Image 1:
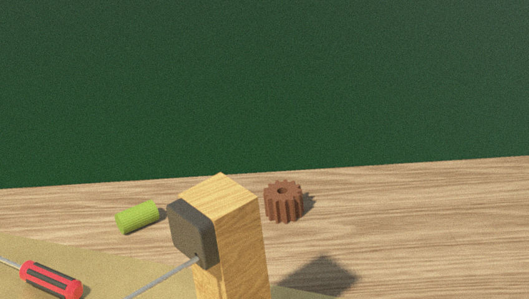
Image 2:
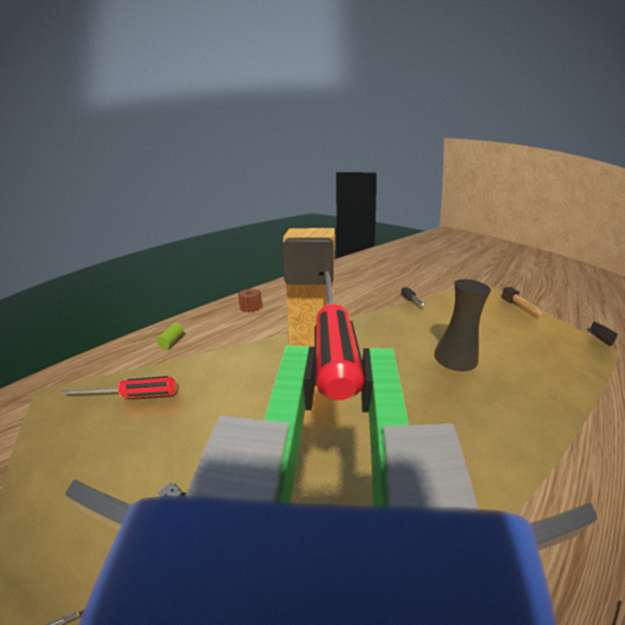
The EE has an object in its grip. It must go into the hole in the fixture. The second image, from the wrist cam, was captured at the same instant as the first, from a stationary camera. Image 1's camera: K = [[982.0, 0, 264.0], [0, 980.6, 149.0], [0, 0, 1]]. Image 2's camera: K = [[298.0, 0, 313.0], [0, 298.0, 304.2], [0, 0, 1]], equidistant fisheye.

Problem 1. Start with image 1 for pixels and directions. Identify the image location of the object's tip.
(197, 258)
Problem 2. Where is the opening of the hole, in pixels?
(196, 255)
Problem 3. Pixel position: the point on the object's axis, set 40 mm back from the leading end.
(140, 291)
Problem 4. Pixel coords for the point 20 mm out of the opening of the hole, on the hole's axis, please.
(167, 271)
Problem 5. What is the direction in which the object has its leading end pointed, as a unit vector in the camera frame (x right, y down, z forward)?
[0.74, -0.40, 0.54]
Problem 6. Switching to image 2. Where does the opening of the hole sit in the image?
(321, 274)
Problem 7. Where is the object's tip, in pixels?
(327, 273)
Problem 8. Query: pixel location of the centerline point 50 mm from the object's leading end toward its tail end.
(330, 300)
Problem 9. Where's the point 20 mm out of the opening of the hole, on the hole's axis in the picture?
(320, 284)
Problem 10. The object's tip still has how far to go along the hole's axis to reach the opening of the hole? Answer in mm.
1.8 mm
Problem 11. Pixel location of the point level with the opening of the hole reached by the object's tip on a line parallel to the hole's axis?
(327, 272)
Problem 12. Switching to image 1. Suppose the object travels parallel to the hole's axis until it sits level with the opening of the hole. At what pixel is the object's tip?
(200, 257)
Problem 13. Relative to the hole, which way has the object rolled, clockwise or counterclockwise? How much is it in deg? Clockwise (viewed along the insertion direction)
Can't tell exactly from this view: probably between 29° clockwise and 20° counterclockwise. I'd look again from closer, or from another side.
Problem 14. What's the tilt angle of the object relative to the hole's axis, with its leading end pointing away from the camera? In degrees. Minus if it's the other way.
+4
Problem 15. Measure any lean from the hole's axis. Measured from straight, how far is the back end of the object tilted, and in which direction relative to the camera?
4°, toward the camera
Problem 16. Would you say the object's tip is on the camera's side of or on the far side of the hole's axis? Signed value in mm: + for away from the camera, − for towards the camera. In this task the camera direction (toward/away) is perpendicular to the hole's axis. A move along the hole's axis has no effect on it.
-3.9
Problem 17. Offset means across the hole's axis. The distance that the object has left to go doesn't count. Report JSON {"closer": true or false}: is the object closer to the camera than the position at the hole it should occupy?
{"closer": true}
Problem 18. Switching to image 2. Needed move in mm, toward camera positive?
-1.6 mm
